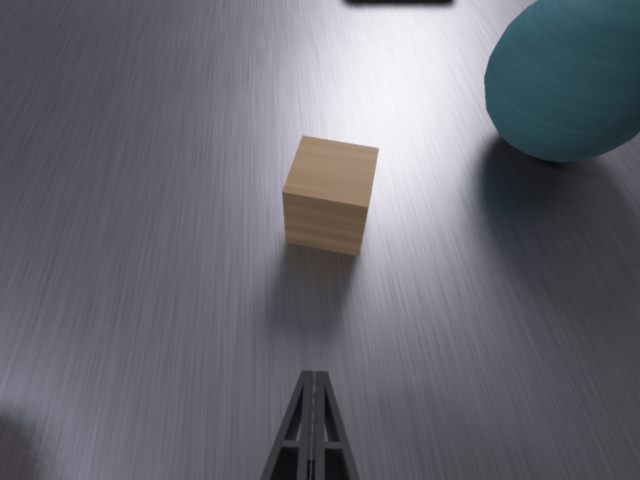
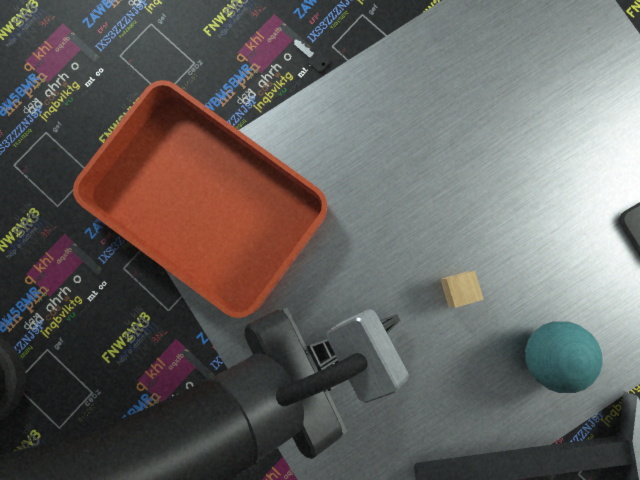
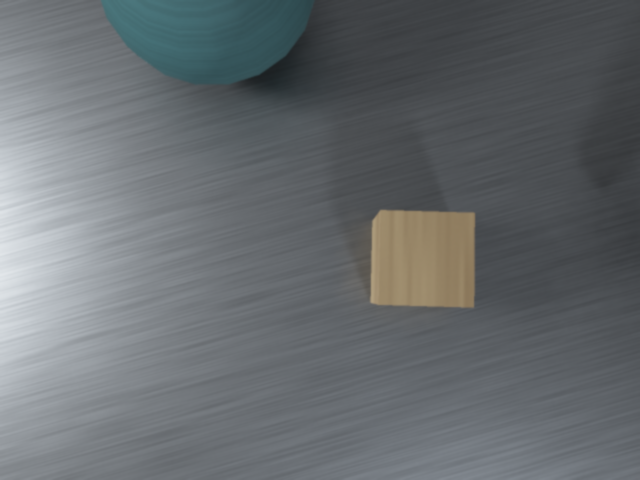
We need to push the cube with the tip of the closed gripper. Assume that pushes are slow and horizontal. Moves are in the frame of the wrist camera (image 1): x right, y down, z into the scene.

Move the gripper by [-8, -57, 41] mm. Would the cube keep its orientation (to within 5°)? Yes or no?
No

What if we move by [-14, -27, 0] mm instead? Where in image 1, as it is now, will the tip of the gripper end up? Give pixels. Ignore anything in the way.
[260, 283]

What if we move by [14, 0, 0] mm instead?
[367, 386]

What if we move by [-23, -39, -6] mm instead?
[222, 236]

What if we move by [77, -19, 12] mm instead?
[578, 307]

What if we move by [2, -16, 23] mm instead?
[321, 308]
